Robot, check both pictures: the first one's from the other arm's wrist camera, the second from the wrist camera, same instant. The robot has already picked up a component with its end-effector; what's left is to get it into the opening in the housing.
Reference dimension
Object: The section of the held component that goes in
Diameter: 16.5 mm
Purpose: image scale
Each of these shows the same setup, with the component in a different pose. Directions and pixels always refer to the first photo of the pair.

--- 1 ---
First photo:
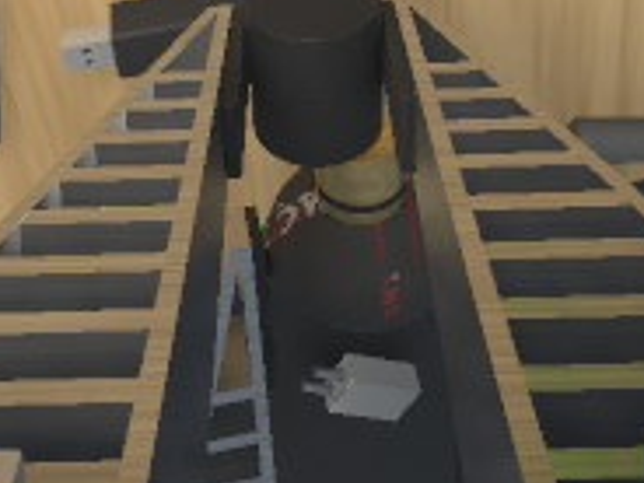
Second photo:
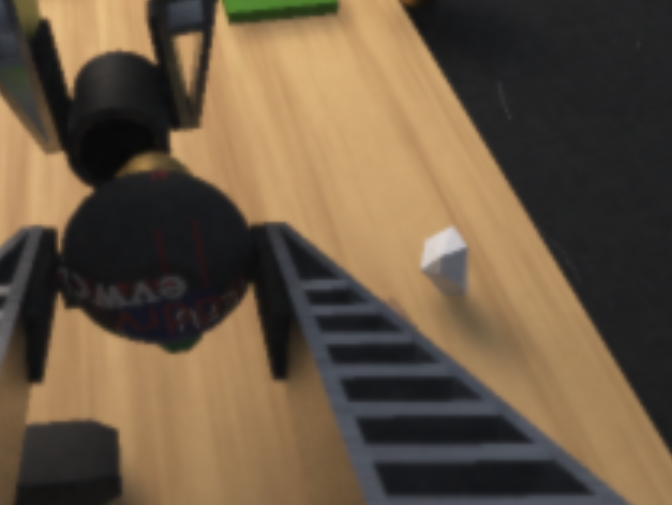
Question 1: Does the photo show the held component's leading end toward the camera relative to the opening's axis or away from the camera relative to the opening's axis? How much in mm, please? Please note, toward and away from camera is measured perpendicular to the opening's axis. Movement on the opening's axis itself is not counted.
away, 3.6 mm
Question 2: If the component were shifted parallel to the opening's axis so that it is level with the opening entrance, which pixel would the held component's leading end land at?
[358, 105]
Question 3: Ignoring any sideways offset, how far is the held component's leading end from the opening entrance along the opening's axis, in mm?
6.1 mm

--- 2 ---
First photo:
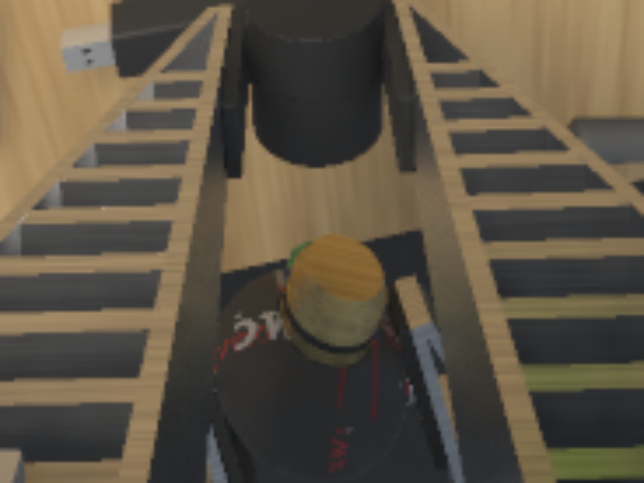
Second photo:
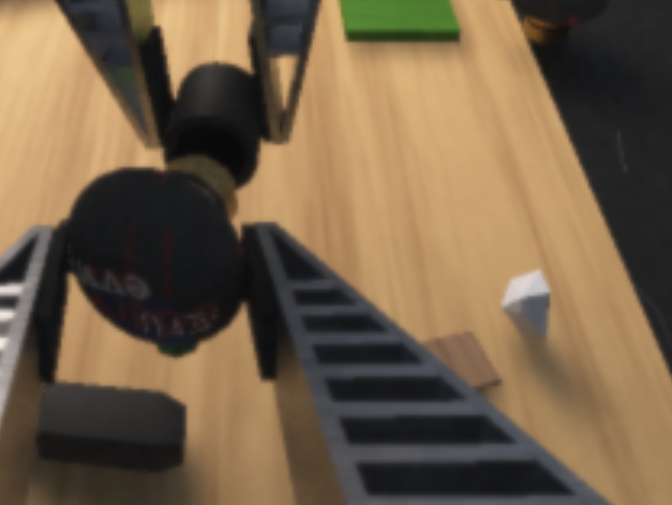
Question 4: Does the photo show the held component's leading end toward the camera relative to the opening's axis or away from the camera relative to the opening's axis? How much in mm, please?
toward, 9.5 mm
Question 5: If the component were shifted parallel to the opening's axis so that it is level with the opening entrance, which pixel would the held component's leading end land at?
[341, 161]
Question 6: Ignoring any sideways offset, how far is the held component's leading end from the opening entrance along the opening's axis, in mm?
21.9 mm

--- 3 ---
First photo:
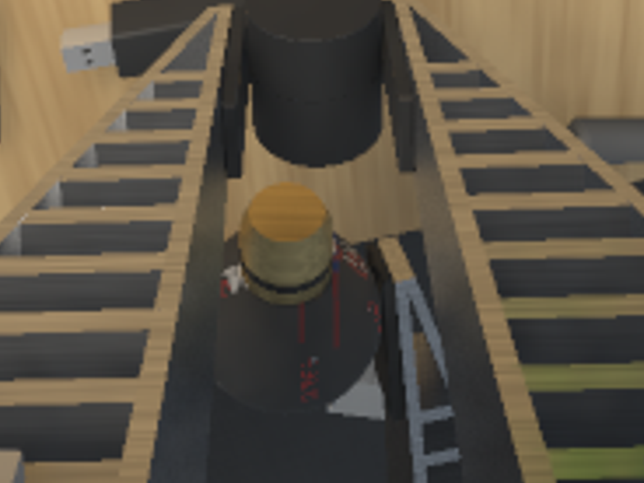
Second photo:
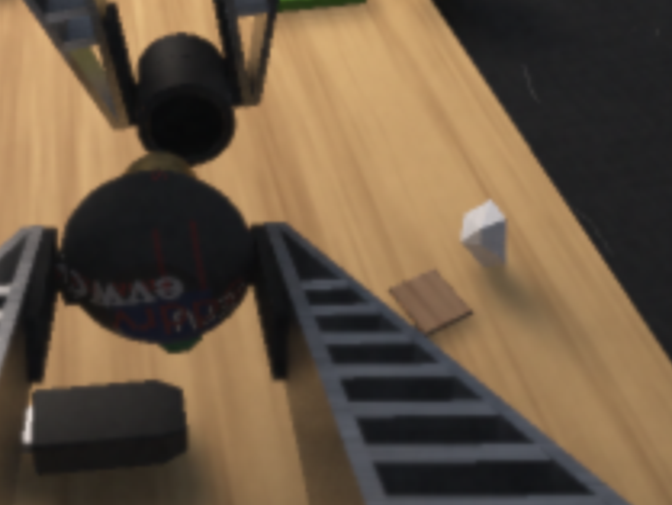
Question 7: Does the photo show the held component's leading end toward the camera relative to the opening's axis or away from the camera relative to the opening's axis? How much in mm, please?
toward, 1.1 mm
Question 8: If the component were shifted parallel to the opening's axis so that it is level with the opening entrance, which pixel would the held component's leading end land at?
[281, 127]
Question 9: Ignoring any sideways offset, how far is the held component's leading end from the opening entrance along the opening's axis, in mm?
18.0 mm

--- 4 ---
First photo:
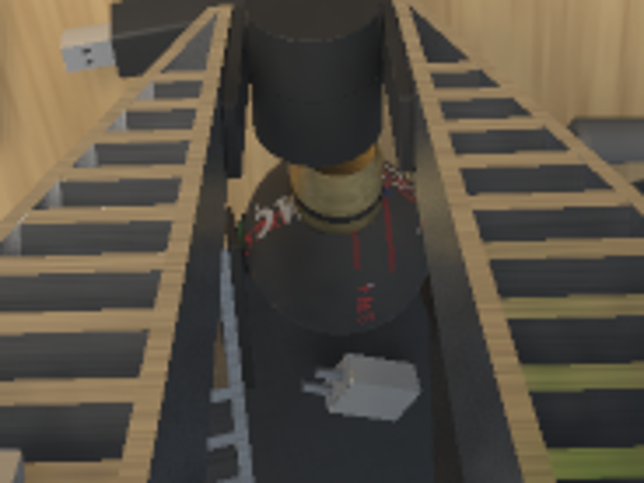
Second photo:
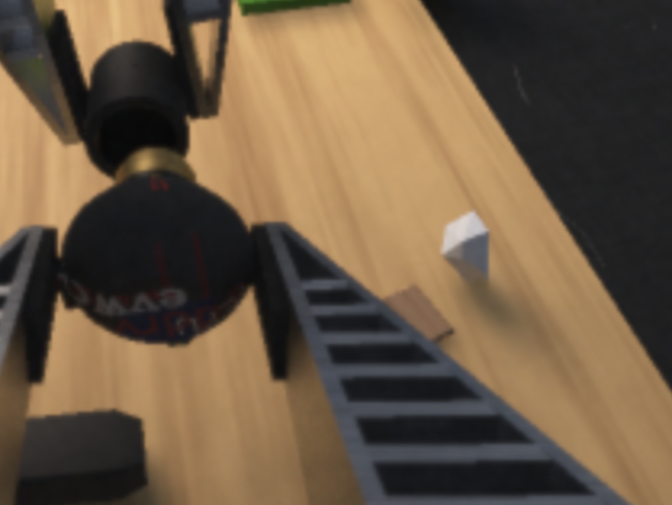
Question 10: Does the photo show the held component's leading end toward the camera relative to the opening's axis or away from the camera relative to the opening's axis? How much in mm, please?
away, 2.6 mm
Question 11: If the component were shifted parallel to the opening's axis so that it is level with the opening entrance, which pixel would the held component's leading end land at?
[335, 109]
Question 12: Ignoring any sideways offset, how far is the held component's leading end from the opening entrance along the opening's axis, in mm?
7.5 mm
